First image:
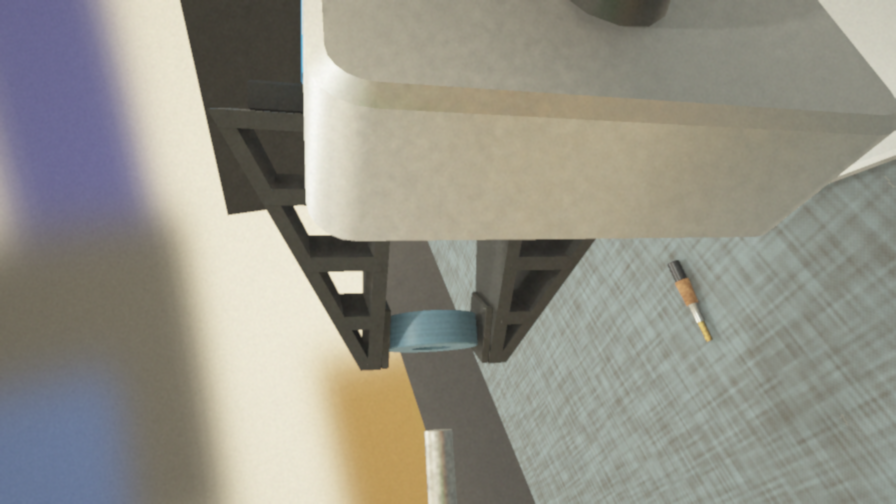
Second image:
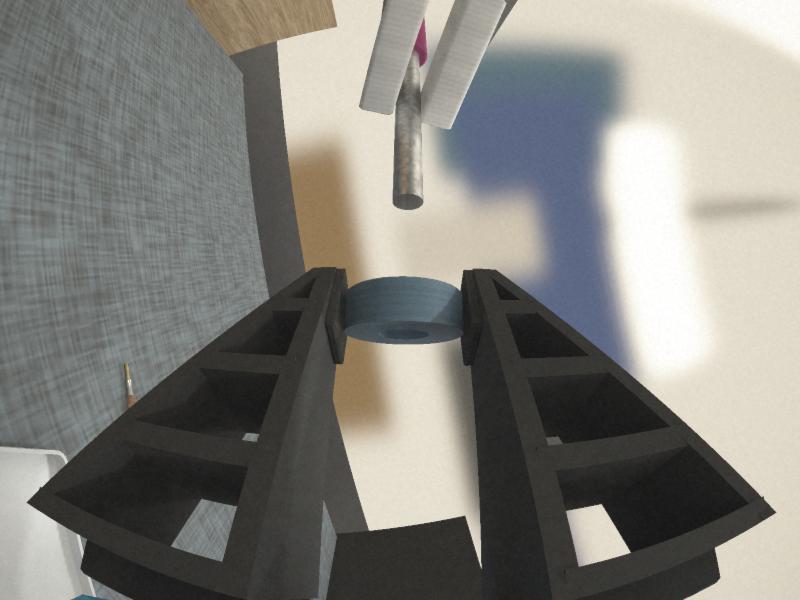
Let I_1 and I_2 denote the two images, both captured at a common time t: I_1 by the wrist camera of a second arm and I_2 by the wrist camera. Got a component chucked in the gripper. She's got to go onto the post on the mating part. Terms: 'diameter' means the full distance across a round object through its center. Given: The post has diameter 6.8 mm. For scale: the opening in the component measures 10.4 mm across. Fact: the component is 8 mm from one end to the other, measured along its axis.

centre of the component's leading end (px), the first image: (431, 348)
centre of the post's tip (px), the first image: (438, 430)
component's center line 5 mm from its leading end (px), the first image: (430, 329)
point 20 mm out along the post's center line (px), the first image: (433, 347)
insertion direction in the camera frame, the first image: [0.07, 0.97, -0.25]
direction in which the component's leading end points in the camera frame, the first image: [0.06, 0.97, -0.25]
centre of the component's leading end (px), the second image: (404, 296)
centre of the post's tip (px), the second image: (407, 202)
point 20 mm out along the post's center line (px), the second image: (407, 288)
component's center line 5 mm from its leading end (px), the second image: (404, 319)
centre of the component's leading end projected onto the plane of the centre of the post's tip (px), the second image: (405, 212)
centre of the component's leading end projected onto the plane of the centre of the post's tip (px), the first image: (436, 429)

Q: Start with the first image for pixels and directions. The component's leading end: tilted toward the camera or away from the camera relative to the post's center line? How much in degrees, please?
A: toward, 0.1 deg

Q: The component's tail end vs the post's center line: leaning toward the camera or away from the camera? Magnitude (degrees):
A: away, 0.1 deg

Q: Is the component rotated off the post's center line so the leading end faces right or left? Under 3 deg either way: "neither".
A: neither

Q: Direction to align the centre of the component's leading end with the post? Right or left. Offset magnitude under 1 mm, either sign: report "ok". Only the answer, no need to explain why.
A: ok

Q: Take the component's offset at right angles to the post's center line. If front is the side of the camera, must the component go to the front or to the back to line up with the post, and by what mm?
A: To the front, 4.3 mm.

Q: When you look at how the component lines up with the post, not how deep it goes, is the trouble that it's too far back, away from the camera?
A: Yes
